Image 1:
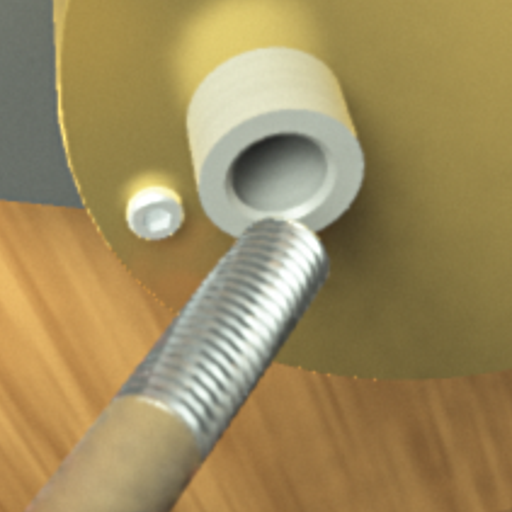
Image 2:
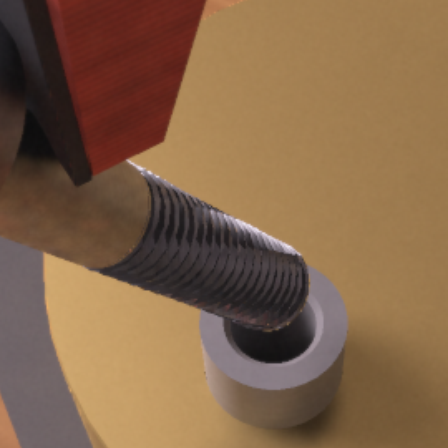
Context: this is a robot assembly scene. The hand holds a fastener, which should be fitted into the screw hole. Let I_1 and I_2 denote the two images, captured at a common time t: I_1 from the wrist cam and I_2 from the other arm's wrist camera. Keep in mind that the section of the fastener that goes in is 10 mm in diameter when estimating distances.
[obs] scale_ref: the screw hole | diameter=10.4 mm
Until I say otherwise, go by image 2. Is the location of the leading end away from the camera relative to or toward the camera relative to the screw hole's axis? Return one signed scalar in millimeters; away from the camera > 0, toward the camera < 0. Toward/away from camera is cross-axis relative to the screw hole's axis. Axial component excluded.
-1.8
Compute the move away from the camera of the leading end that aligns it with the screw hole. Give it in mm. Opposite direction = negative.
+1.8
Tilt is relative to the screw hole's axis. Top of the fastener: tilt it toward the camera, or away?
Away
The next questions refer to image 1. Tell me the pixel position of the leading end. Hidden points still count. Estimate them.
(284, 256)
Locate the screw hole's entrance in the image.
(280, 178)
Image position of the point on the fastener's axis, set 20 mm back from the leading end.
(203, 368)
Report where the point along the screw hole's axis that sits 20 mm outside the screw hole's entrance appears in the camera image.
(311, 301)
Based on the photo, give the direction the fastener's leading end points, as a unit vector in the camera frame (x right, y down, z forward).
[0.51, -0.58, 0.63]
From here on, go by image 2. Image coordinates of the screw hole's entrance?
(273, 321)
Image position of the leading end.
(271, 287)
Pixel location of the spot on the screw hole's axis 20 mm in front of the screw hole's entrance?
(272, 232)
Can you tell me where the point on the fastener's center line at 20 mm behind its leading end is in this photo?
(173, 244)
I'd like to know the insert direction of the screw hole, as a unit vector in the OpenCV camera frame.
[0.00, 0.46, 0.89]
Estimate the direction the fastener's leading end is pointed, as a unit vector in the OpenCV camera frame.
[0.45, 0.18, 0.87]
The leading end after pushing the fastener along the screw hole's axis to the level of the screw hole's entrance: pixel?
(271, 335)
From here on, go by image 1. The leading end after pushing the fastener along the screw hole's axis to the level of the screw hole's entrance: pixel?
(268, 189)
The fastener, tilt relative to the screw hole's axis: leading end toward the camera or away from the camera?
Away
